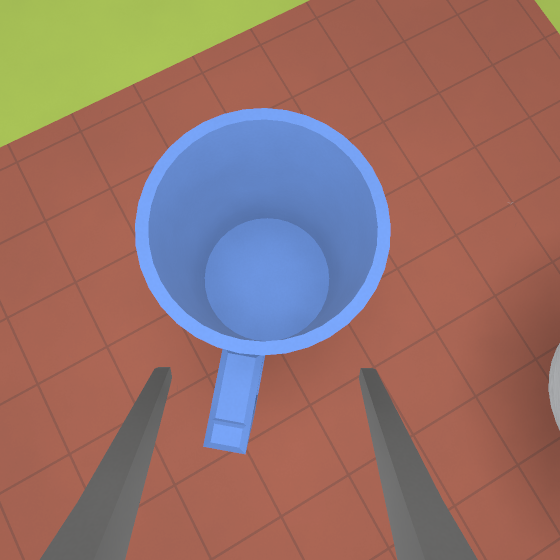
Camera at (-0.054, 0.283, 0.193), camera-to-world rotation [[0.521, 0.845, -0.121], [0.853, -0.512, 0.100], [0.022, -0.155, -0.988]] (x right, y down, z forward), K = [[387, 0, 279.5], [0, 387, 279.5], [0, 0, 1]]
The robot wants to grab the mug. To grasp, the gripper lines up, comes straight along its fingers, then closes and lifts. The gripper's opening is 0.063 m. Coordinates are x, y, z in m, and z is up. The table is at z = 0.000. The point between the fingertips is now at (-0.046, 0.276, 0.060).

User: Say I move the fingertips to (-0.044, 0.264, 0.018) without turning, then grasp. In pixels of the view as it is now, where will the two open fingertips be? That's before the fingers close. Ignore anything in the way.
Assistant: (171, 383) and (316, 384)

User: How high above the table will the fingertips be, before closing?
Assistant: 0.018 m

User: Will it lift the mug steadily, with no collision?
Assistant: Yes.
